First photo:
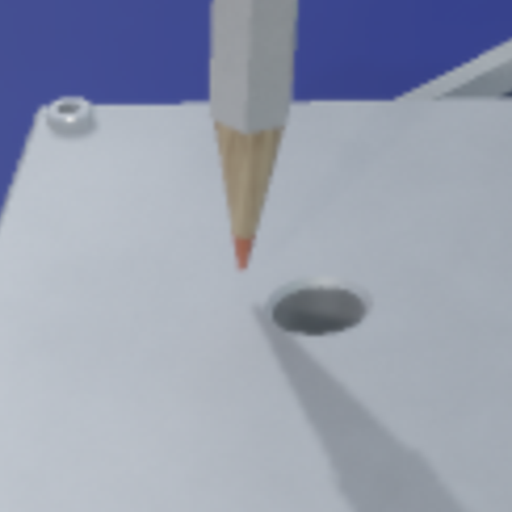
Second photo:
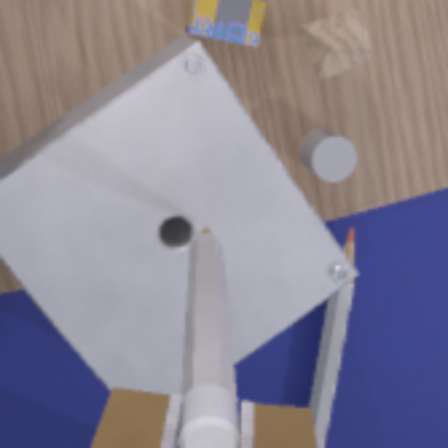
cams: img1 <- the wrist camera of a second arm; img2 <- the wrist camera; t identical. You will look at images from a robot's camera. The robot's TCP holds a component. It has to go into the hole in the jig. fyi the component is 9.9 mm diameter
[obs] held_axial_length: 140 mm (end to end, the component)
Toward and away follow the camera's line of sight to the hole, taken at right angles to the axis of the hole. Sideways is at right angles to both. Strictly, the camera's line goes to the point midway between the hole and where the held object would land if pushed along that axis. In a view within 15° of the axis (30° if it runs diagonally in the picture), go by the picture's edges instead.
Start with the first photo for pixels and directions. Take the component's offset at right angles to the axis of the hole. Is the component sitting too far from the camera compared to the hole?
Yes
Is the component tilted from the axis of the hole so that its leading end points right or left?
Left
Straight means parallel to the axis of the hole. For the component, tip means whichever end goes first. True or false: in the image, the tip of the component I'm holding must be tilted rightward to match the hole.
True
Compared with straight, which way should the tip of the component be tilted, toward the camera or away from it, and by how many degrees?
Toward the camera, 7°
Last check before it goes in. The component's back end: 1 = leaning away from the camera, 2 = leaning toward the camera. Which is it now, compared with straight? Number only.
2
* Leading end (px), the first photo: (242, 269)
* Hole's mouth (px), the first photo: (318, 305)
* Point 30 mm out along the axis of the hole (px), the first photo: (304, 74)
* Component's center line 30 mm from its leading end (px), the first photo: (253, 53)
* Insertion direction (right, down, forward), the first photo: [0.03, 0.84, 0.54]
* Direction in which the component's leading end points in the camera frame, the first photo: [-0.09, 0.77, 0.63]
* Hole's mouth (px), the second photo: (176, 233)
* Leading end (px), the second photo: (206, 228)
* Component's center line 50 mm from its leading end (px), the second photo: (206, 275)
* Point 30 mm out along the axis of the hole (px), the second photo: (189, 261)
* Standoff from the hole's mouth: 3 mm
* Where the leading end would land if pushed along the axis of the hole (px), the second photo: (205, 225)
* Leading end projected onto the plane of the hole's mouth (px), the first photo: (243, 289)
